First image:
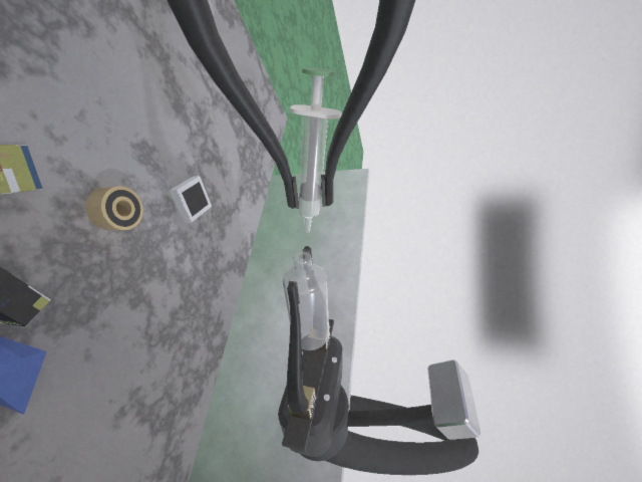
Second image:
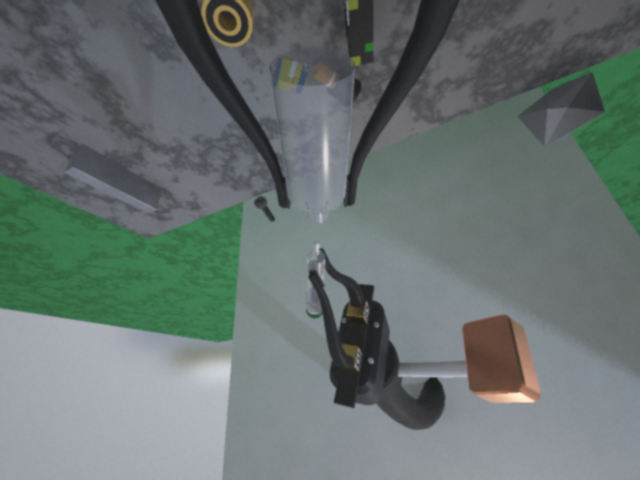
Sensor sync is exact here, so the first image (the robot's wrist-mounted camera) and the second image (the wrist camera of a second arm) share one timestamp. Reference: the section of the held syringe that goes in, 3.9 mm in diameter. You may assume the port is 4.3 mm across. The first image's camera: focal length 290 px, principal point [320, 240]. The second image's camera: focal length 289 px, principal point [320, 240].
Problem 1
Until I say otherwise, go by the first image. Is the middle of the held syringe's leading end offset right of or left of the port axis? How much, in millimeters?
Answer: 4.3 mm right
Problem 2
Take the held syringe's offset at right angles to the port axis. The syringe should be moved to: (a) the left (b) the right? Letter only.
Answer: a
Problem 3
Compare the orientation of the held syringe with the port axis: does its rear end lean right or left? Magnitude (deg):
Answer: 8° right
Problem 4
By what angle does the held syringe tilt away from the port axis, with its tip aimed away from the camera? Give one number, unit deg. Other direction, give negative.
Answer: 0
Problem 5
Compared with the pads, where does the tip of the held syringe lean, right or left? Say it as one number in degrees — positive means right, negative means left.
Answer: -8
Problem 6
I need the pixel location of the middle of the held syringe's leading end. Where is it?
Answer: [307, 230]
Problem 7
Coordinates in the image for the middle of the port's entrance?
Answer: [302, 256]
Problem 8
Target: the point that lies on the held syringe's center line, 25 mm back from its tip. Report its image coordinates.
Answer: [310, 190]
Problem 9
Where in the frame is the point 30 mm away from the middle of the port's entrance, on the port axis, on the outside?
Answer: [297, 214]
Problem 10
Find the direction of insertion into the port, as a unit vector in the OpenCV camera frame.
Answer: [0.04, 0.80, 0.60]
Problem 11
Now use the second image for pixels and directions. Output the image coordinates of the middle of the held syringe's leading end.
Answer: [316, 242]
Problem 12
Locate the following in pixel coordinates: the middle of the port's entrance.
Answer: [317, 216]
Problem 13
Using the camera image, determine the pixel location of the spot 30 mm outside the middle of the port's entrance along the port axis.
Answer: [318, 247]
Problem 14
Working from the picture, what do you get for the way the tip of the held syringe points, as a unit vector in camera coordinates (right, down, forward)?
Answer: [0.03, -0.69, -0.72]
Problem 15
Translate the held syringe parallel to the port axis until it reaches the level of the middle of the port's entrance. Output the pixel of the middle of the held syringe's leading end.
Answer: [315, 222]
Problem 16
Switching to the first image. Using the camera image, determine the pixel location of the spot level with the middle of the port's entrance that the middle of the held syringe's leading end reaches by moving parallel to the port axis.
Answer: [309, 256]
